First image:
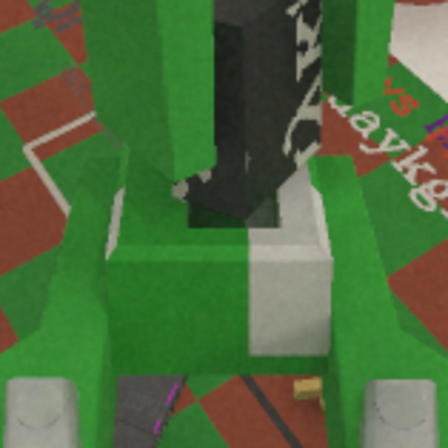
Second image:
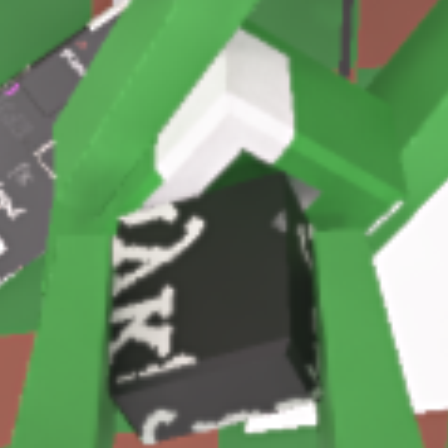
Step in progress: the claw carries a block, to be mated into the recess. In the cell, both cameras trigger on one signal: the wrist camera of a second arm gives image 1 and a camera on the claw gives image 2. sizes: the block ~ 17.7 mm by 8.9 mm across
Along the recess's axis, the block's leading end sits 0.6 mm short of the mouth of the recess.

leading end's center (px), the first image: [249, 177]
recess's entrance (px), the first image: [232, 177]
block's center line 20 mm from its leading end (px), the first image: [249, 12]
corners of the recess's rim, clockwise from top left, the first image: [190, 134], [271, 133], [281, 228], [186, 228]
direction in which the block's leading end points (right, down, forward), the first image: [0.02, 0.95, 0.32]
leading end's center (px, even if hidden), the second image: [216, 218]
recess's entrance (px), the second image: [227, 227]
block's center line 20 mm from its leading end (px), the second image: [214, 382]
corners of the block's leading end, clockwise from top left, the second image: [129, 215], [277, 172], [303, 221], [158, 261]
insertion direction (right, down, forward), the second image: [-0.01, -0.54, 0.84]
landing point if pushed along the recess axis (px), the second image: [216, 214]
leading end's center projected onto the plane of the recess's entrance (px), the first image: [249, 181]
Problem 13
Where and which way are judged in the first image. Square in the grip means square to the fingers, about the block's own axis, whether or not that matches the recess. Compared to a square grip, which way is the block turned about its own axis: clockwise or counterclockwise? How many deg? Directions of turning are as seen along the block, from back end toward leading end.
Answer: counterclockwise, 22°
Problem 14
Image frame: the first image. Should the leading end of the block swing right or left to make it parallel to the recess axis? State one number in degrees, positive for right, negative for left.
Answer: 0
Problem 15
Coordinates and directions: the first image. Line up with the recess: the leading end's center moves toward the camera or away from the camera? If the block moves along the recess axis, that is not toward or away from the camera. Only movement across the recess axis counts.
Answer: away
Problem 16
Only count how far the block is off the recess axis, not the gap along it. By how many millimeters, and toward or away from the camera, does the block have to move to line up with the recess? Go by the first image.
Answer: 0.8 mm away from the camera.
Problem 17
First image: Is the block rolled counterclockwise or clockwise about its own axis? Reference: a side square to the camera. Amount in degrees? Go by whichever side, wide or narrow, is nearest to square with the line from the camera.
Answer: clockwise, 30°
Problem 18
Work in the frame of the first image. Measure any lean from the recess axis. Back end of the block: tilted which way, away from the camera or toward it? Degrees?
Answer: Away from the camera, 3°
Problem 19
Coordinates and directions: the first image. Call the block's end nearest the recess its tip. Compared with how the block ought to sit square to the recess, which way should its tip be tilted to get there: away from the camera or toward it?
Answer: Away from the camera
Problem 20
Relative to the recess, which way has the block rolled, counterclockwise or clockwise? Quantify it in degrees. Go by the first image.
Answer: clockwise, 32°
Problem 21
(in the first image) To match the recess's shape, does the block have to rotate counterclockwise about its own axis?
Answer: yes
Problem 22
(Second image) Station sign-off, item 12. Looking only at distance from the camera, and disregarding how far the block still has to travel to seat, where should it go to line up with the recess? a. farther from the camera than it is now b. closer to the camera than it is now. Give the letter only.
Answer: a
